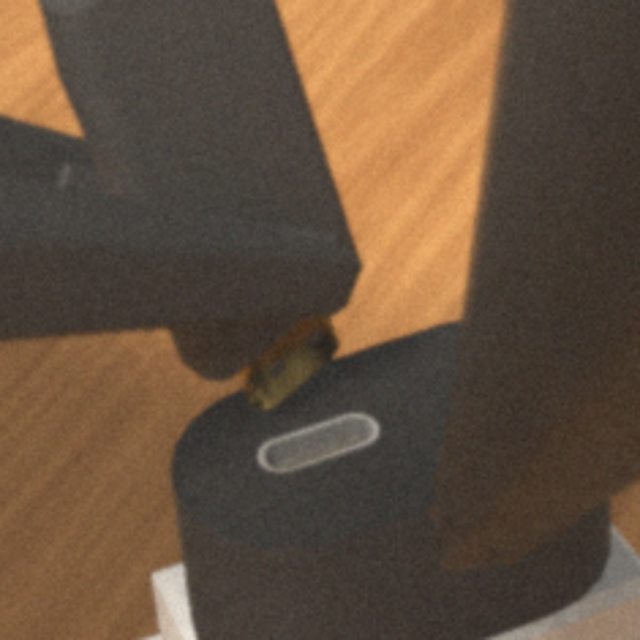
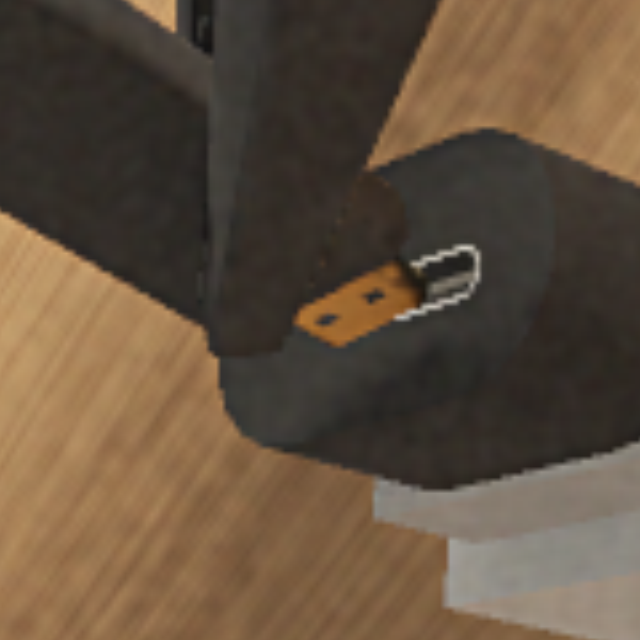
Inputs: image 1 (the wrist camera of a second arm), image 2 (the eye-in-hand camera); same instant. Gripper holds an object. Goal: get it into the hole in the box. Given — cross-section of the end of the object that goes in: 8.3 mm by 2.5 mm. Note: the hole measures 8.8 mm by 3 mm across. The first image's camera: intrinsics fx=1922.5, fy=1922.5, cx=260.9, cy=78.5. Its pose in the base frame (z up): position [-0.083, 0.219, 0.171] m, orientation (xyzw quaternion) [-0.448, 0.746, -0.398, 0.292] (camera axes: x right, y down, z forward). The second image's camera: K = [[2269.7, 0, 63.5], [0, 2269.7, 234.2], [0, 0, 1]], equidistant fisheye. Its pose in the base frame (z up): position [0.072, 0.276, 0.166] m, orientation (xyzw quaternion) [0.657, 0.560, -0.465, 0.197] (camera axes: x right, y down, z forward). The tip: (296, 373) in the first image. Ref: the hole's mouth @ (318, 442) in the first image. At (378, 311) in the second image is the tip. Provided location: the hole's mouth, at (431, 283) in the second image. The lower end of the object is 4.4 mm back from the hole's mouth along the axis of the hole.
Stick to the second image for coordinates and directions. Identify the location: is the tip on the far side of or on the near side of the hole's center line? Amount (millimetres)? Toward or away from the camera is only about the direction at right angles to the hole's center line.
1.4 mm to the near side
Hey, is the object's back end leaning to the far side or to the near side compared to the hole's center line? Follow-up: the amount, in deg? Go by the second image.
10° to the near side
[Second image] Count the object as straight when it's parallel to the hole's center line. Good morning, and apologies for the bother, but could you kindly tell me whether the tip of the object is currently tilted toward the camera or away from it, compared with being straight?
Away
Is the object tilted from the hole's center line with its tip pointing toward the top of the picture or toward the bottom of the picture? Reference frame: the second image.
down
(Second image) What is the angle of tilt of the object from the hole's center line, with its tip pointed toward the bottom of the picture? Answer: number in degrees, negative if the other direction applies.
10
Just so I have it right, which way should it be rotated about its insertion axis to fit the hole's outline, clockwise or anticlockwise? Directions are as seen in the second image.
Clockwise
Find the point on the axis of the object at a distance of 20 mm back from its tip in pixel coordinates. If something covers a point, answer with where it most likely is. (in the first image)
(225, 186)
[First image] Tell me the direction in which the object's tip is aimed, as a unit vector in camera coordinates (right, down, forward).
[0.25, 0.73, 0.64]
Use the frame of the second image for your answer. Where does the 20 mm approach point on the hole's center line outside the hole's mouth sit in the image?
(182, 199)
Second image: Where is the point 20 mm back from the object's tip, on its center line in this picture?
(175, 181)
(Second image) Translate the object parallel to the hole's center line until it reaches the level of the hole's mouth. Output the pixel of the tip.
(430, 327)
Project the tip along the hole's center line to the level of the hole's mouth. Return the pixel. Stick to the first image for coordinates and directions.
(300, 418)
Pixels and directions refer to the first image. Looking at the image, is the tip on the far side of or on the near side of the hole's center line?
far side
